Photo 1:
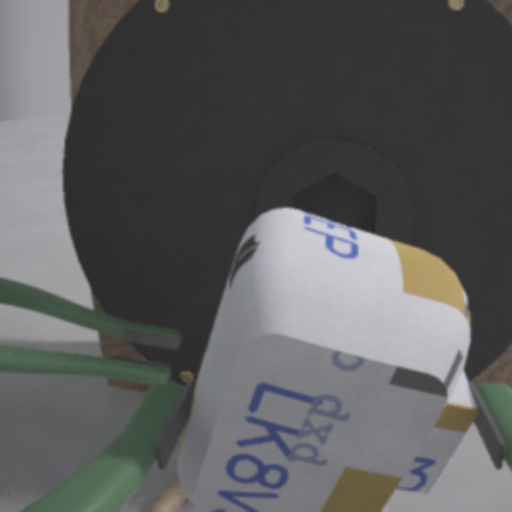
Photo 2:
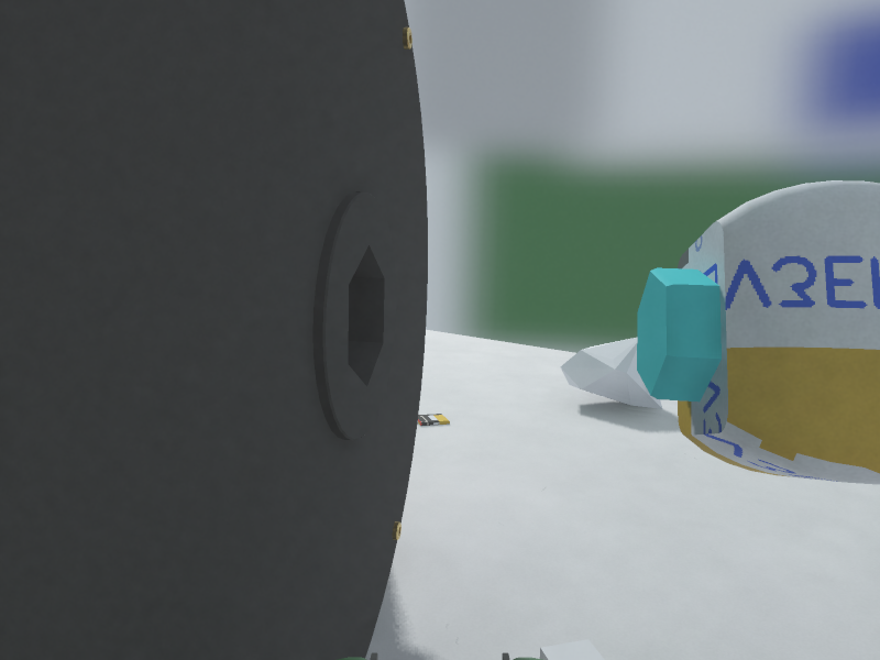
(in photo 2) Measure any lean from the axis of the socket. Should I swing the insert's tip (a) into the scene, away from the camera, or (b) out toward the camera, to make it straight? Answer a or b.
a
